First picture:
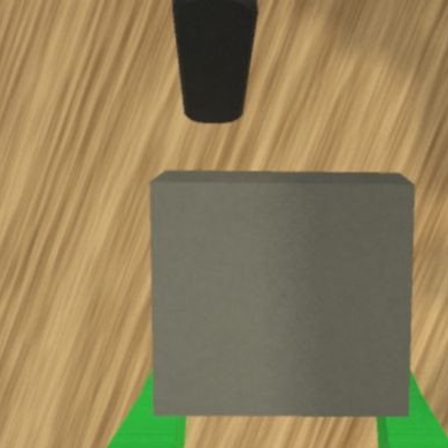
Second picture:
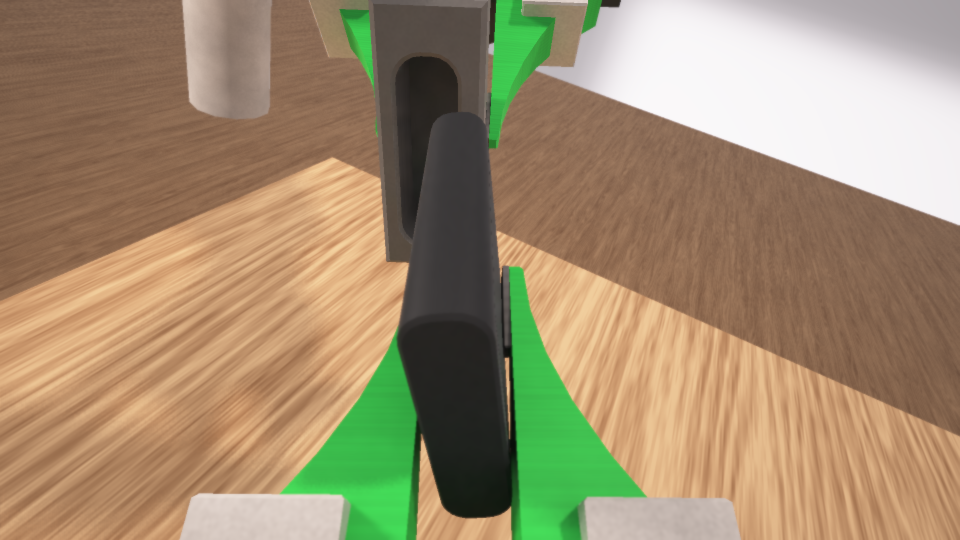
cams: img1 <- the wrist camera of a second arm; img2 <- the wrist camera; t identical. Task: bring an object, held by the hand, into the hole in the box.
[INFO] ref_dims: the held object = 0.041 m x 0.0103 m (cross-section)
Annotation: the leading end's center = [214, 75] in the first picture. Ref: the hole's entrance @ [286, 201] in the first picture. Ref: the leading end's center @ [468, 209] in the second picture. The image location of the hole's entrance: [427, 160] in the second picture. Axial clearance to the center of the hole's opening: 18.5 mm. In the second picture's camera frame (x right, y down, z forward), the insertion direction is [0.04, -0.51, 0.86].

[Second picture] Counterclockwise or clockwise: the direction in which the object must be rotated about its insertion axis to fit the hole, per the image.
clockwise

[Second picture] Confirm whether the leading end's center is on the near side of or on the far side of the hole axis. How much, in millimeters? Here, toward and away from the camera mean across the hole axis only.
0.8 mm to the far side

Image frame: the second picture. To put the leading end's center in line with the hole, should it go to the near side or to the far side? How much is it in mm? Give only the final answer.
0.8 mm to the near side

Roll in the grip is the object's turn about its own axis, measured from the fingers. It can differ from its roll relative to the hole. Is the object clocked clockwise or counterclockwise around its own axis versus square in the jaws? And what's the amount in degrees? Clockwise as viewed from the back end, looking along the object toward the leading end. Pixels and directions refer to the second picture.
7.0° counterclockwise

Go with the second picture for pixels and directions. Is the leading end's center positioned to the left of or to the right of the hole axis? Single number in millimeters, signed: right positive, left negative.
11.2

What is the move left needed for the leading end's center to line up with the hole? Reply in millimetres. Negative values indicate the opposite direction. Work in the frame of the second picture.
11.2

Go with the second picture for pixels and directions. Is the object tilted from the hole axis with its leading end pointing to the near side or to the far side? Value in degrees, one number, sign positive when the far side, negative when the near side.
-6.7

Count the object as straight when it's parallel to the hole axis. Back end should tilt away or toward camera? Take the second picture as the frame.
toward

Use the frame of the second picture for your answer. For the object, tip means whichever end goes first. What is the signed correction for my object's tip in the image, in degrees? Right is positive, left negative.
4.8°
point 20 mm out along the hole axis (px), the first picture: [287, 58]
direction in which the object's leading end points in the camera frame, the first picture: [0.05, 1.00, -0.04]
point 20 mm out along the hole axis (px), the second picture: [414, 193]
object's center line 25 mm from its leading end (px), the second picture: [467, 290]
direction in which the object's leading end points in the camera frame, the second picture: [-0.01, -0.62, 0.78]
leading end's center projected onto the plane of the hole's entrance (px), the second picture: [473, 176]
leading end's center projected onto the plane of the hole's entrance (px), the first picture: [215, 202]
